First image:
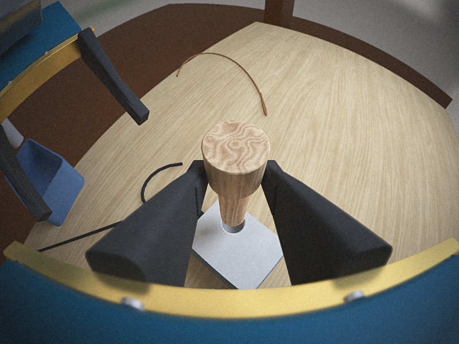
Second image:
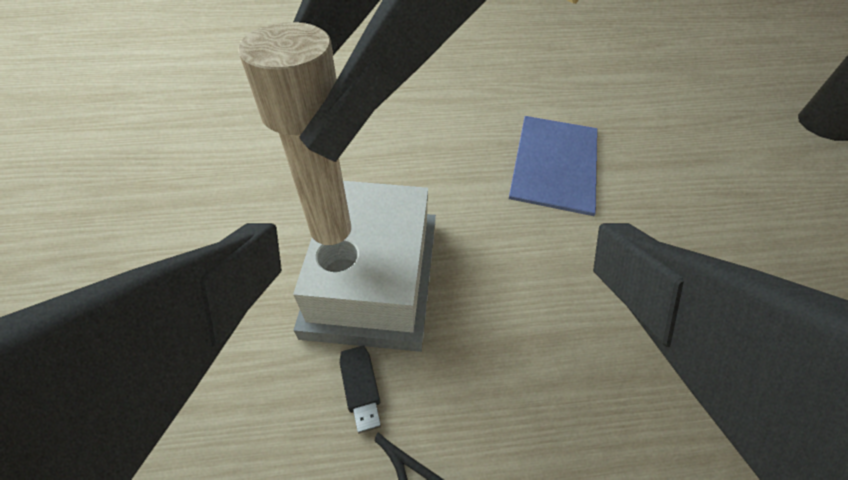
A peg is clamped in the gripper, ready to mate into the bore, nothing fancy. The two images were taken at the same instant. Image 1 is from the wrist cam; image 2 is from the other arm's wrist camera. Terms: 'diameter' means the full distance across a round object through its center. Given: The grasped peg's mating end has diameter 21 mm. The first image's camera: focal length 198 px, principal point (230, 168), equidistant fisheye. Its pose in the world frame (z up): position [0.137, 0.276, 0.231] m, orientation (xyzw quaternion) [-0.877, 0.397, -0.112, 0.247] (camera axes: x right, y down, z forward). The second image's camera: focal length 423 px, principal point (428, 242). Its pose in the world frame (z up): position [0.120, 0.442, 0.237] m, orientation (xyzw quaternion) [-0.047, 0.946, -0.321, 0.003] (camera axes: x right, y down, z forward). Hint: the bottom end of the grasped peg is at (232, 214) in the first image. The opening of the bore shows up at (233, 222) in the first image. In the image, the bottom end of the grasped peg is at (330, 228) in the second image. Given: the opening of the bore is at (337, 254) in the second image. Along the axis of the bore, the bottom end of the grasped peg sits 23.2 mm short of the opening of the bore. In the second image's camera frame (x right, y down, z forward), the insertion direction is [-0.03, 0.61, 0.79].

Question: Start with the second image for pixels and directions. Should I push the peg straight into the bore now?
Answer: Yes. It's lined up and straight, so push it straight in.
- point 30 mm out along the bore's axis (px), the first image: (233, 212)
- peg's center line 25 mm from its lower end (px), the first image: (233, 204)
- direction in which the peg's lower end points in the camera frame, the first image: [0.00, 0.52, 0.85]
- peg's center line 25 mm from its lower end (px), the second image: (322, 194)
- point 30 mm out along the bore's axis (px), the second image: (328, 219)
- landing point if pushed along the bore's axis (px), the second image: (337, 255)
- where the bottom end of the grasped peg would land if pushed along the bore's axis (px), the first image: (232, 222)
